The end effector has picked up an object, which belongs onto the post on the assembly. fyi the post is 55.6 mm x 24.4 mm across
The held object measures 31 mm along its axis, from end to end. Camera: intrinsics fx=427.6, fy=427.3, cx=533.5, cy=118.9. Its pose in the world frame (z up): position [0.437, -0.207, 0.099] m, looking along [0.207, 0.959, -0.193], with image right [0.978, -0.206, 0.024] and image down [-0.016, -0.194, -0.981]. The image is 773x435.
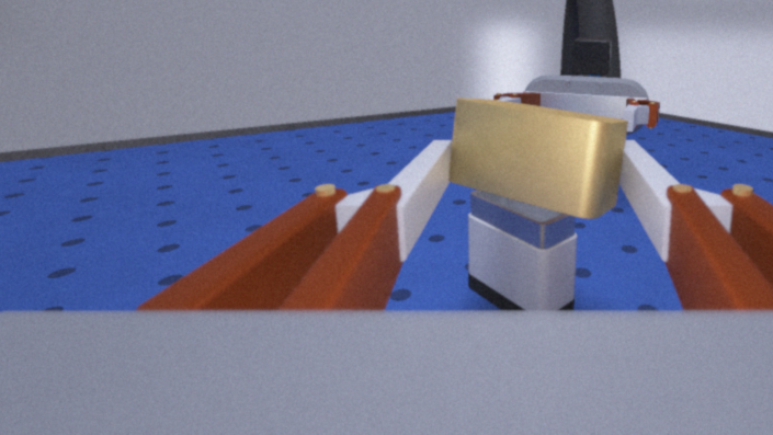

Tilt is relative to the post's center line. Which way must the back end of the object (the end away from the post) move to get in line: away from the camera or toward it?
Toward it
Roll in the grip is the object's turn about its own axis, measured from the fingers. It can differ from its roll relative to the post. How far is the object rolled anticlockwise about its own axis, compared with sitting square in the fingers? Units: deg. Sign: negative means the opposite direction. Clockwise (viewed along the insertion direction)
-27
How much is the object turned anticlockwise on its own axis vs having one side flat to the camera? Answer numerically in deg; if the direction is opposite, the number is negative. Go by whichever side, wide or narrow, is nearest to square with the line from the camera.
-26
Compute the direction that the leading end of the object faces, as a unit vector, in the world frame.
[-0.12, -0.08, -0.99]
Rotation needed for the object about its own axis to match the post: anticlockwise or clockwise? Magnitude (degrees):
Clockwise, 17°
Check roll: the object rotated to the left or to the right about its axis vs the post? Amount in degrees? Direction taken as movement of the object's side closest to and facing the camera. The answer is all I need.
Right, 17°
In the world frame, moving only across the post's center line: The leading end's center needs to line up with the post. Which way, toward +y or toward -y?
+y
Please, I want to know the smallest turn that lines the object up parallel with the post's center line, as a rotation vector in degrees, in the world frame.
[4, -7, 0]
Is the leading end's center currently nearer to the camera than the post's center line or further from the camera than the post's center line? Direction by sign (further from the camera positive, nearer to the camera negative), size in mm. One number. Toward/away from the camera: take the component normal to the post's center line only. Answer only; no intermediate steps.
-53.6
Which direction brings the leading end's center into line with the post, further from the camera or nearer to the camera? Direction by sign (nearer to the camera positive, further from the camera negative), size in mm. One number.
-53.6
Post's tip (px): (520,201)
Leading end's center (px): (530,191)
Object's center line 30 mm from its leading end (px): (540,112)
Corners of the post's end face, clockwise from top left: (467,192), (502,182), (578,211), (544,226)
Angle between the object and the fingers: 96°
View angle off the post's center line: 68°
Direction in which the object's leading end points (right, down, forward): [-0.12, 0.99, 0.09]
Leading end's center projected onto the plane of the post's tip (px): (528,254)
